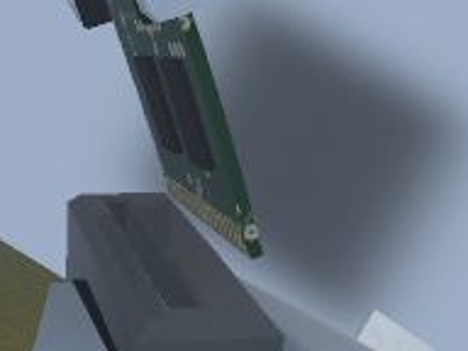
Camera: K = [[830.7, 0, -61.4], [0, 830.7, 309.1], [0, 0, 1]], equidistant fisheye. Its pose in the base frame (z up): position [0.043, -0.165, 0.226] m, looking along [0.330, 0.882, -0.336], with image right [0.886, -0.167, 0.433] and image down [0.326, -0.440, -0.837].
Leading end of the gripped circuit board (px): (210, 222)
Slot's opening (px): (145, 243)
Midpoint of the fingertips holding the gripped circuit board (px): (145, 16)
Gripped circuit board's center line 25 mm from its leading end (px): (153, 38)
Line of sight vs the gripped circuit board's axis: 73 degrees
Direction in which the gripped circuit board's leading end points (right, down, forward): [0.36, 0.89, 0.29]
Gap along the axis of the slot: 2 mm
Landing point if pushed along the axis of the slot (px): (209, 239)
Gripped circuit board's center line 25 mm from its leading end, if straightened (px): (221, 31)

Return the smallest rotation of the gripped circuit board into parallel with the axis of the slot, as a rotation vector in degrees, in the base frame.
[9, 17, 4]

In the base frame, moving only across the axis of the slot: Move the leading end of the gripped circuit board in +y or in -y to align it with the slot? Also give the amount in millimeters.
+y, 1 mm

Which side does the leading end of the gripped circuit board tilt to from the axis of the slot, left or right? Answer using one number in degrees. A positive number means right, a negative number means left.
20

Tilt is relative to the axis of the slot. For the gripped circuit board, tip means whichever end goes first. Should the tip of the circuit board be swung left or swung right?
It should be swung left.

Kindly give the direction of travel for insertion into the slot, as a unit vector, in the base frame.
[0.47, -0.03, -0.88]

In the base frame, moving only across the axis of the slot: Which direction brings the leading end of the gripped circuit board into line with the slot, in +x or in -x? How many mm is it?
-x, 8 mm

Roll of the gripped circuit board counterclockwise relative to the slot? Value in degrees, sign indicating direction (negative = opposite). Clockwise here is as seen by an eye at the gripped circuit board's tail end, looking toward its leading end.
0

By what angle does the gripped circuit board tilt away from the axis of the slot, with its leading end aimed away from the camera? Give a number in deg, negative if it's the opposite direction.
-1

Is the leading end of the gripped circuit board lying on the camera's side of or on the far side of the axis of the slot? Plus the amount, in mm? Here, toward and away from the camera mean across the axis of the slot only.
Far side, 3 mm

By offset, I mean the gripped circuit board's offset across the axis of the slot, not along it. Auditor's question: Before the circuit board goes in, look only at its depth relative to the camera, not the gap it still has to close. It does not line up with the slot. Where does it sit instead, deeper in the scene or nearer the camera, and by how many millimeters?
Deeper in the scene, 3 mm
